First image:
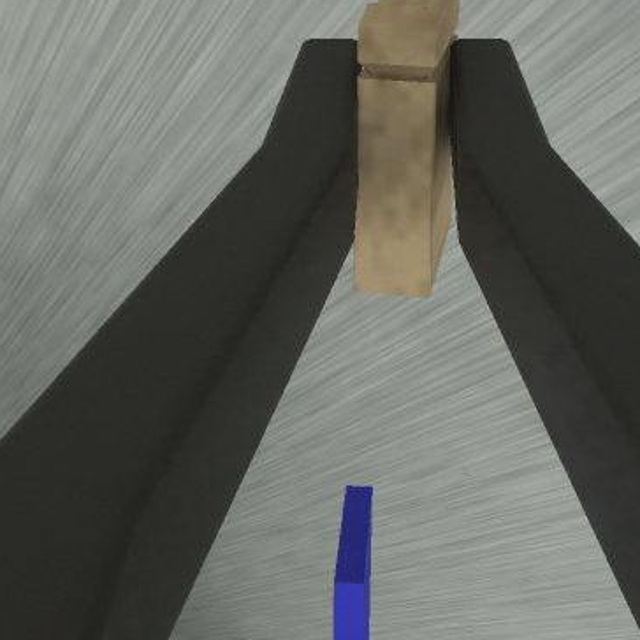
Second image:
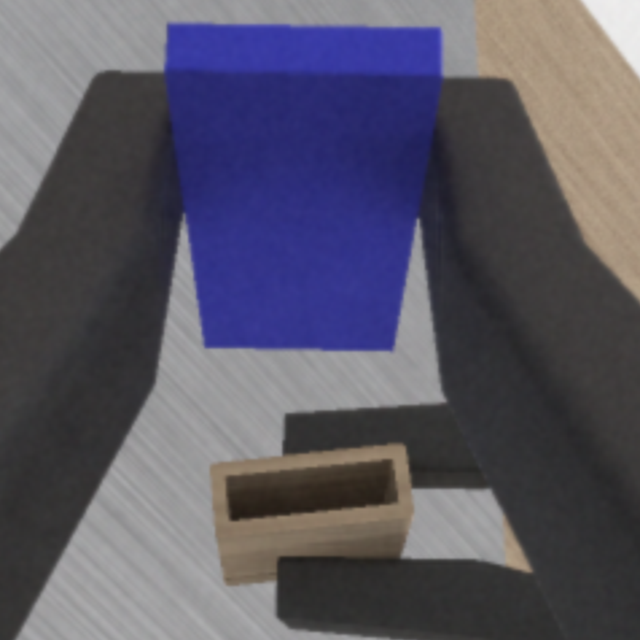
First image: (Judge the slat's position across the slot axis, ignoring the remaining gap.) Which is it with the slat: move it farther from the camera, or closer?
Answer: Move it closer to the camera, 2.3 mm.
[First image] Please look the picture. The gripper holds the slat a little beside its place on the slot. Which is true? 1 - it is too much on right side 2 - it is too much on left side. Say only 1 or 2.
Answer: 2
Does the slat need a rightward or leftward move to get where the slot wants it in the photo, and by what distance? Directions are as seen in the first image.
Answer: Rightward, 6.7 mm
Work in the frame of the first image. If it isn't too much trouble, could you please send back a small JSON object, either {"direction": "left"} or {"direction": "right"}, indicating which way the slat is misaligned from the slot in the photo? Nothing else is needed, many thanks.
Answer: {"direction": "left"}
